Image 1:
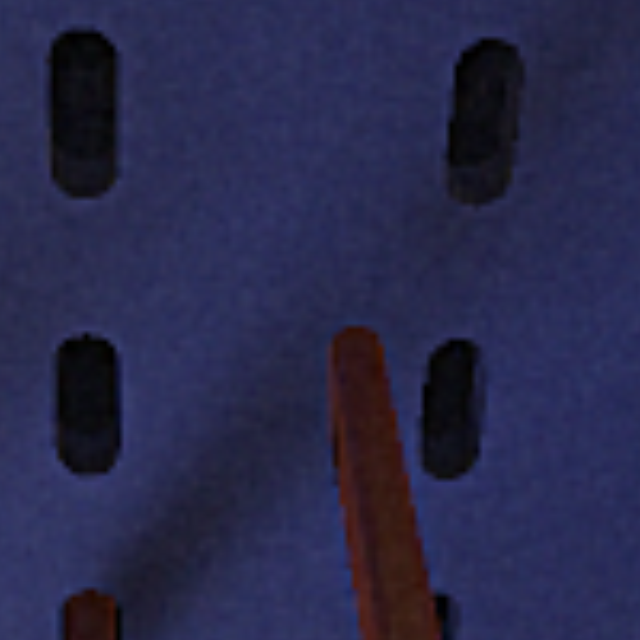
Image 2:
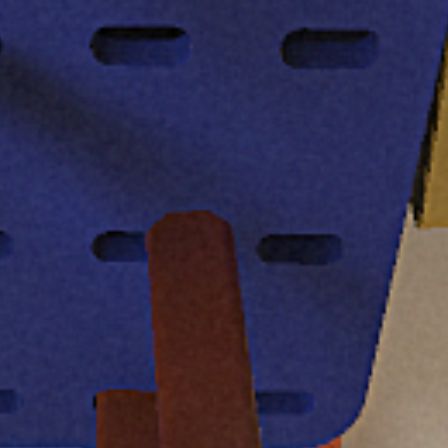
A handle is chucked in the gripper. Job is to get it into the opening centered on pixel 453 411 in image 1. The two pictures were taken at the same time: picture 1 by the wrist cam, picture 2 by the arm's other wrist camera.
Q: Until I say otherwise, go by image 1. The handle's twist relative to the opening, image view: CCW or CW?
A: CCW
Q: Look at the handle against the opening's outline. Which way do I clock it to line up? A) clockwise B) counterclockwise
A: A
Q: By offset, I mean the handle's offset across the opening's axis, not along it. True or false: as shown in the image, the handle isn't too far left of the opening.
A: False
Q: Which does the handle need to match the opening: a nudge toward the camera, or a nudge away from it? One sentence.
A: It needs a nudge away from the camera.
